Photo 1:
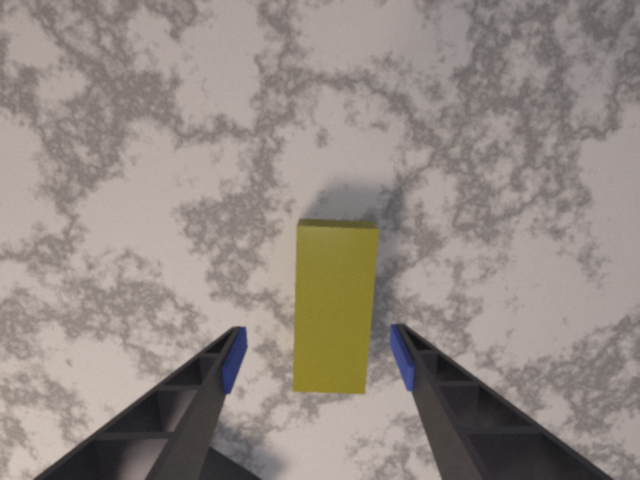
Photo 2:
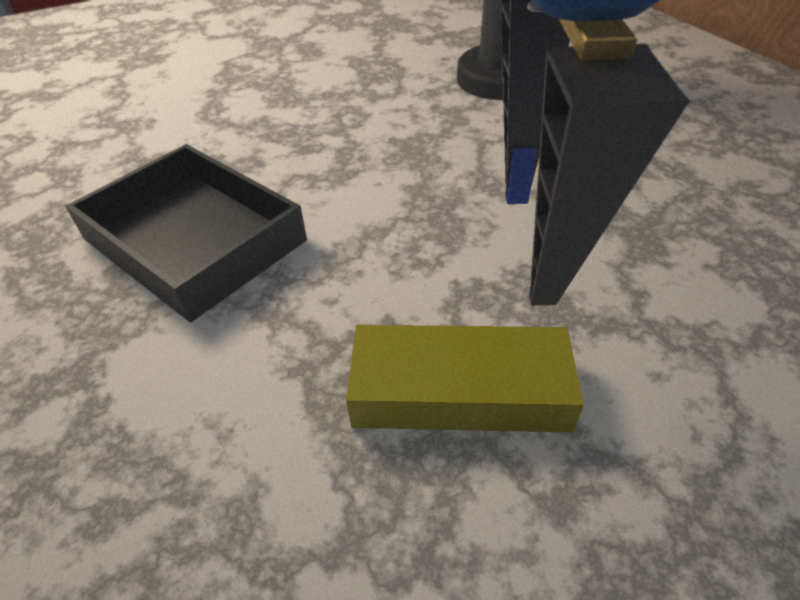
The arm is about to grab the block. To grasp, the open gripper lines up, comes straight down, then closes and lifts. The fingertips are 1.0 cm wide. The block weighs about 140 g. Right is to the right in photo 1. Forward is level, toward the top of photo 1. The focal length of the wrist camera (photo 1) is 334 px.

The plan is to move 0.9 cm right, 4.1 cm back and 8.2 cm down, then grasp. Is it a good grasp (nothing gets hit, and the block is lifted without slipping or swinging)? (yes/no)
yes

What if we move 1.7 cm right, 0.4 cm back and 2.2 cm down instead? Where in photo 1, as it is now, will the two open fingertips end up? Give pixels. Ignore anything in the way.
[291, 320] and [414, 318]

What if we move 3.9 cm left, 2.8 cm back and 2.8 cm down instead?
[188, 356] and [303, 355]
